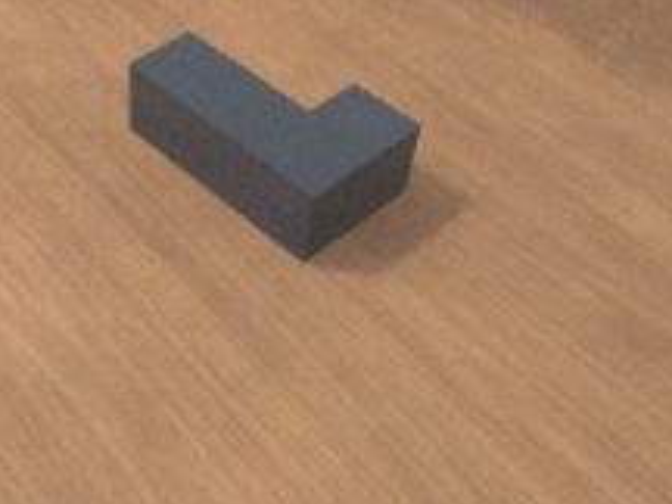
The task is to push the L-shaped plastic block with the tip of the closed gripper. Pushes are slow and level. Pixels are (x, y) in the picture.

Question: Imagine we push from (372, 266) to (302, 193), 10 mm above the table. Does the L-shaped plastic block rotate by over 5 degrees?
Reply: No
